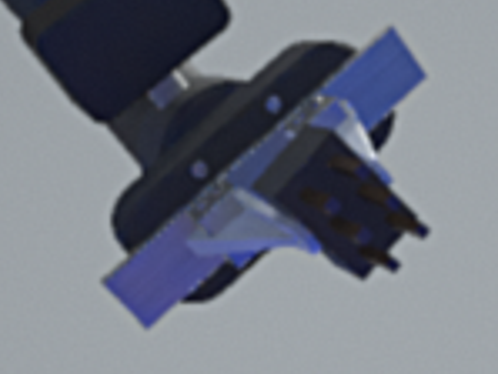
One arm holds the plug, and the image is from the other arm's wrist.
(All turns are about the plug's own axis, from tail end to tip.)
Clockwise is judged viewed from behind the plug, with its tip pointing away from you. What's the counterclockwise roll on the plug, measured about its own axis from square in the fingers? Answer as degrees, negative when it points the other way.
-7
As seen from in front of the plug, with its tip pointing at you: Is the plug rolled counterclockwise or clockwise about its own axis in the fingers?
Counterclockwise
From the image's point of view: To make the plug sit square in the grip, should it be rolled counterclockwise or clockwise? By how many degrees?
Clockwise, 7°
